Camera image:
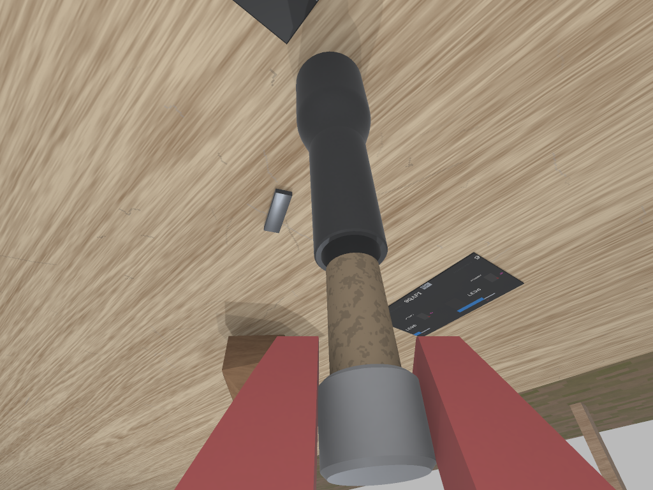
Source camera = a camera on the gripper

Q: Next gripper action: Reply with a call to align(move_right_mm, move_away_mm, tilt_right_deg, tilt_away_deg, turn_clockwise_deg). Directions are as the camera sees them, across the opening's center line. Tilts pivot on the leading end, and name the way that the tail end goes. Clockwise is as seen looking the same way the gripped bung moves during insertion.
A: align(0.1, 0.0, 0, 0, 0)
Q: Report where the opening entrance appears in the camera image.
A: (351,255)
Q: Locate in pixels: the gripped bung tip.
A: (352,269)
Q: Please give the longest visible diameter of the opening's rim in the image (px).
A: 60
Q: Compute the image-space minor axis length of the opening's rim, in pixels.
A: 38
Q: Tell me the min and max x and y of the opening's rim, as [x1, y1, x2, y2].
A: [320, 234, 381, 273]
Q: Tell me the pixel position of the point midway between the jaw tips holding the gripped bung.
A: (366,355)
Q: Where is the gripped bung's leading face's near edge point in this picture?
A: (350,253)
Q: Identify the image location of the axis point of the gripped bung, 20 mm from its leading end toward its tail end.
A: (363,355)
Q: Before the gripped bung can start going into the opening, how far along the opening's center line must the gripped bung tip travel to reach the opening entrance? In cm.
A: 0.4 cm
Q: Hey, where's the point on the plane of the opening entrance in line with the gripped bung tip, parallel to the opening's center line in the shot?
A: (350,255)
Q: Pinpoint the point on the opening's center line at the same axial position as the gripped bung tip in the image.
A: (352,269)
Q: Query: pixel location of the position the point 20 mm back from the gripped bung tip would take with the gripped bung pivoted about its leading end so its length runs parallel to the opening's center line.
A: (363,355)
